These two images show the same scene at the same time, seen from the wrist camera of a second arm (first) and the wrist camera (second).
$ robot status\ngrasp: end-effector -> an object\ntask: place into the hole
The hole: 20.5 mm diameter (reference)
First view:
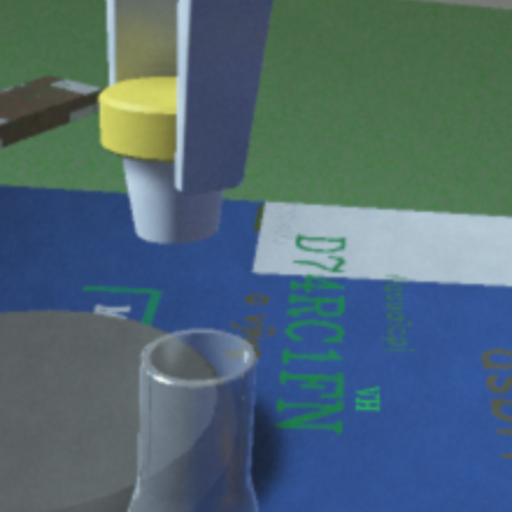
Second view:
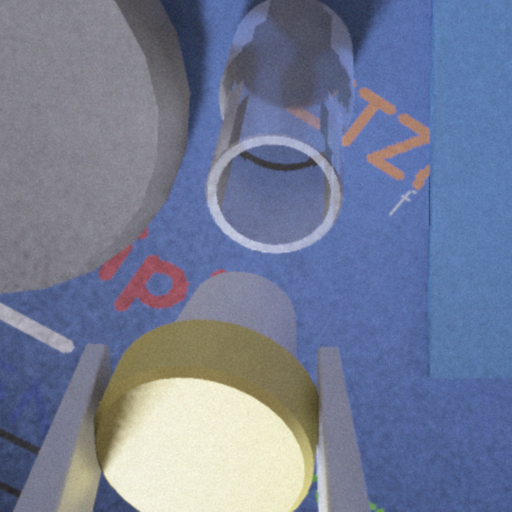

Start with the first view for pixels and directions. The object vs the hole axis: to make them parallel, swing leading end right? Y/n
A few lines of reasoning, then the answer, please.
Leading end at (177,229)
20 mm back along its center line: (175,138)
If it were straight, that would be at (180,140)
The difference has a component of 5.2 px left
At about 5.15 px/mm, that's 5.2 / 5.15 = 1.0 mm
Its tail end leans asin(1.0 / 20) = 3° that way, so its leading end points right
Final answer: no
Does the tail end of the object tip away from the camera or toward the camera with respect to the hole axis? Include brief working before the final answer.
If it were straight, the object would be seen about 66° from end-on
It's seen about 70° from end-on
Its tail end leans 70 - 66 = 4° away from the camera, so its leading end points toward the camera
Final answer: away
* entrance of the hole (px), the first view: (199,355)
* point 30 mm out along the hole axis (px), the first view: (204,231)
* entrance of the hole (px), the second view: (273,196)
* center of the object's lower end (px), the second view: (242,316)
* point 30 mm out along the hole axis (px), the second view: (261,292)
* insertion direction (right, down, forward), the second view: [0.06, -0.47, 0.88]
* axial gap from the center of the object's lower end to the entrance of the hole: 30.1 mm
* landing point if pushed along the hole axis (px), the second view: (258,217)
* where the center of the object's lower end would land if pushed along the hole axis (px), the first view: (174,354)
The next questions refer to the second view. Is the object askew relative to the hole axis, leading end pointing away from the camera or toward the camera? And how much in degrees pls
toward, 1°
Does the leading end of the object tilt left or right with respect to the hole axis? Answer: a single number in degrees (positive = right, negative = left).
5
